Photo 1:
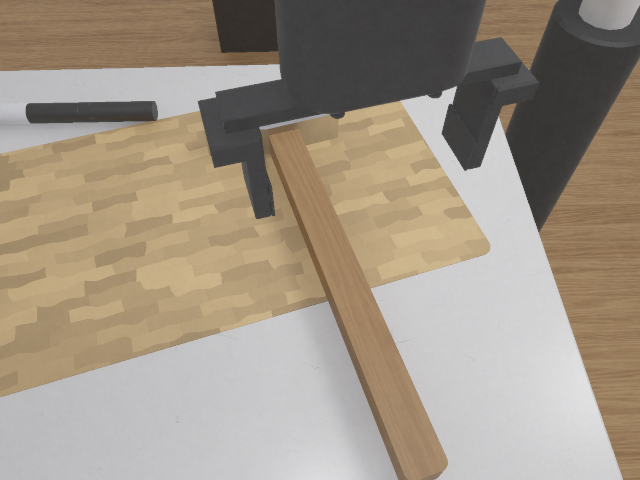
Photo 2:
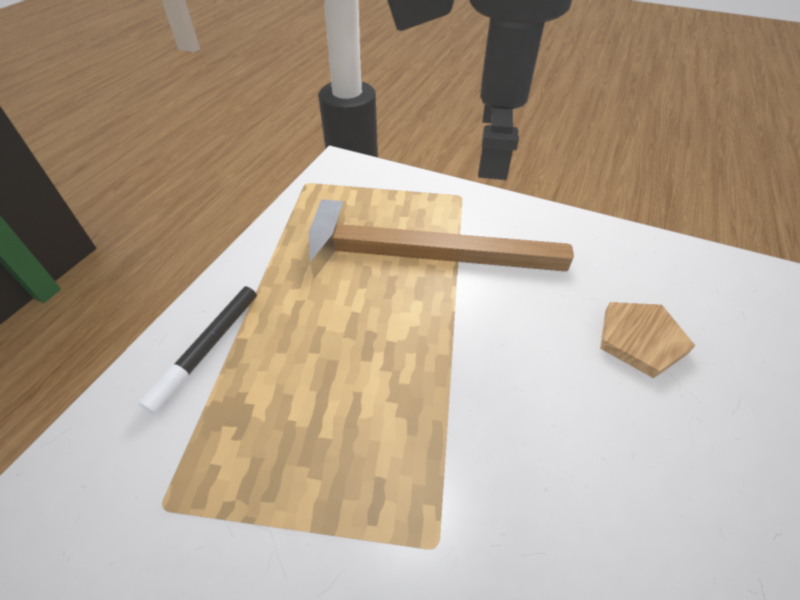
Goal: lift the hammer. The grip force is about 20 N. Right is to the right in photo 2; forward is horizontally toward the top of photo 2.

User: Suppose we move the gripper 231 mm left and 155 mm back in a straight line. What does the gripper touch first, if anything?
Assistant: Nothing
